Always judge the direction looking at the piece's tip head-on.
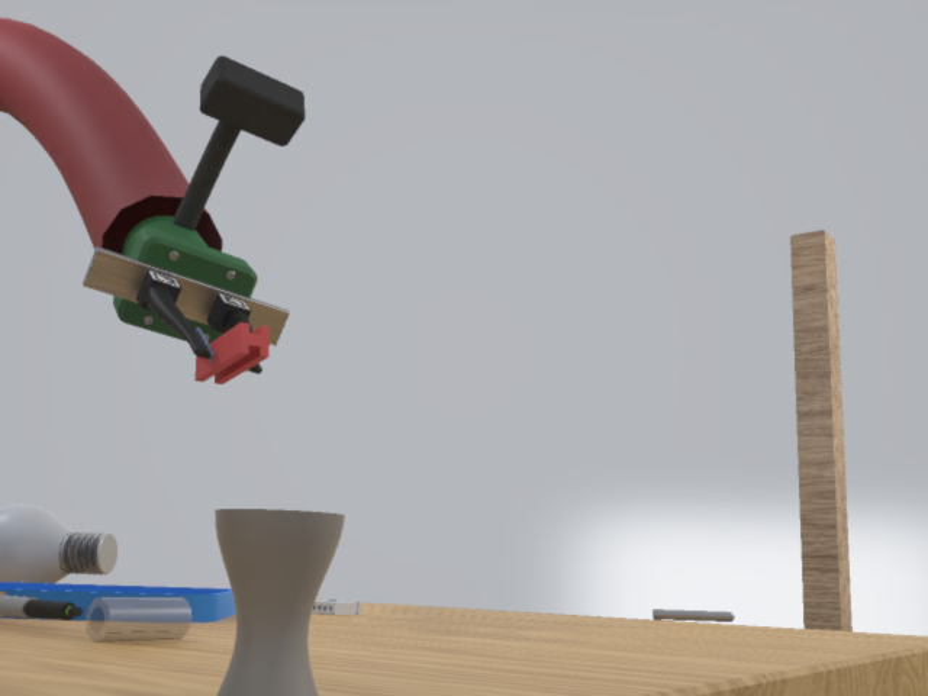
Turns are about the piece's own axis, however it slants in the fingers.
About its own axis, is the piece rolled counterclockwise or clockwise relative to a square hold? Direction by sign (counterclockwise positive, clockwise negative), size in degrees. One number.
8
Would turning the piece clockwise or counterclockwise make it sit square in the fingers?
clockwise
